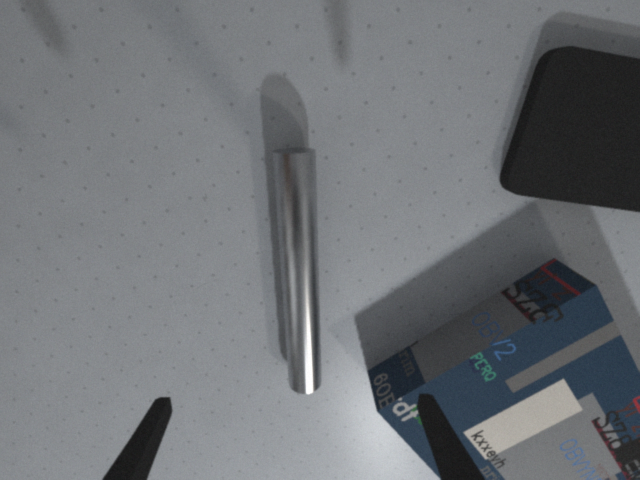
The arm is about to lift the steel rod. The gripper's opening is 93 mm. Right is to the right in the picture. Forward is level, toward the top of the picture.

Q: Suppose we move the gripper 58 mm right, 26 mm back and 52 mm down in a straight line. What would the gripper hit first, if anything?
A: The box
